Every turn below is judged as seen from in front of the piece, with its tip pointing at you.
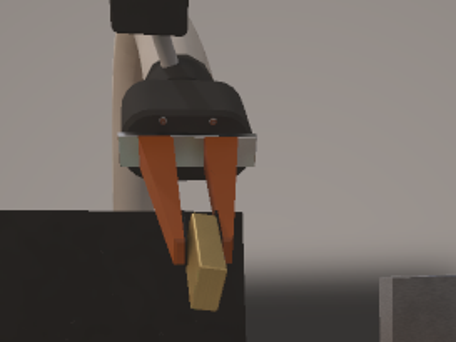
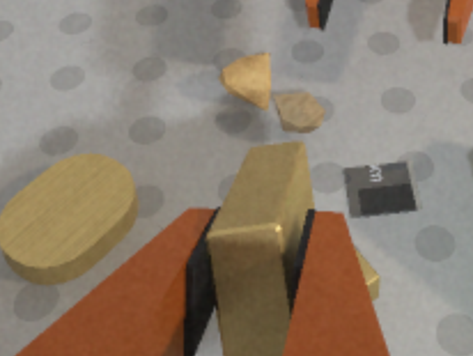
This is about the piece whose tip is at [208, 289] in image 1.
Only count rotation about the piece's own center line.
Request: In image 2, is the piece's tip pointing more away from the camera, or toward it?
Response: Away

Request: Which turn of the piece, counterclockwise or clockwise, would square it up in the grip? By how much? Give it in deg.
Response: Counterclockwise, 10°

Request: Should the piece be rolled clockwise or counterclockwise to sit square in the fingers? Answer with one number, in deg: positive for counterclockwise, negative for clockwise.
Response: +10
